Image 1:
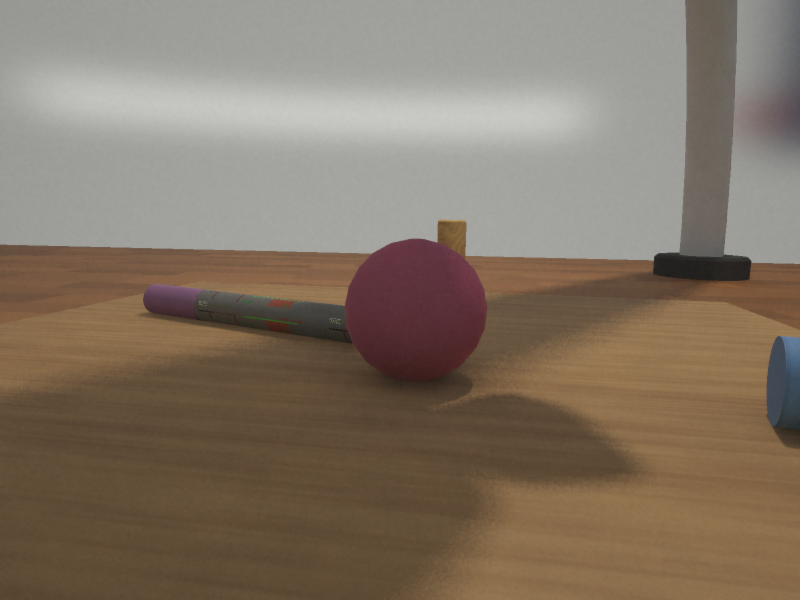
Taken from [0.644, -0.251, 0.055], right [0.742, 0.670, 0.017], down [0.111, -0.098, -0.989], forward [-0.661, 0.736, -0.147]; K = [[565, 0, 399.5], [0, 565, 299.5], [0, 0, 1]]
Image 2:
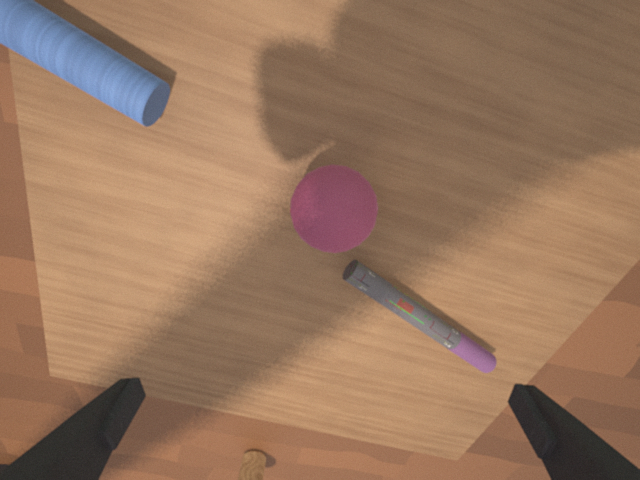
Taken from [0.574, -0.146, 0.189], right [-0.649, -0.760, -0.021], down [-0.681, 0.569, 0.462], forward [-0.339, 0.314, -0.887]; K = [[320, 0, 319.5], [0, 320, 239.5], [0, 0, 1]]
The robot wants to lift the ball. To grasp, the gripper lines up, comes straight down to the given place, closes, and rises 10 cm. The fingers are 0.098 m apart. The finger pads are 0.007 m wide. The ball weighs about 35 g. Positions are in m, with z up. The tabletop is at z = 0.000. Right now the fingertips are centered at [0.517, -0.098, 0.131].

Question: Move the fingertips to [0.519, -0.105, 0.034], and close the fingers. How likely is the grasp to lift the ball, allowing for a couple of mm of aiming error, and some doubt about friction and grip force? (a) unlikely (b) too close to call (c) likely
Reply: b
